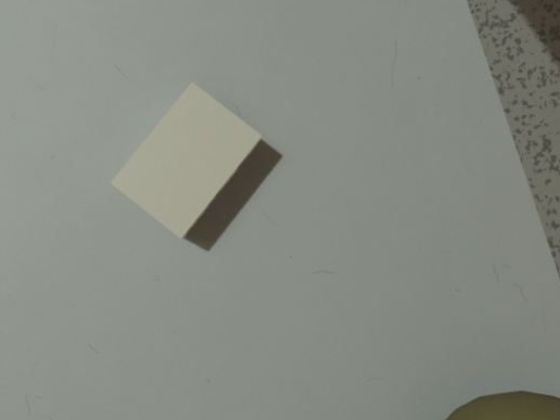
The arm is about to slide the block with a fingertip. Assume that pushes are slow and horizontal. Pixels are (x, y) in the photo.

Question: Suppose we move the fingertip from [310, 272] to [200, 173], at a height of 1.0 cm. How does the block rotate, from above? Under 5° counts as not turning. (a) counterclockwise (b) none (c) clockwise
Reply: b
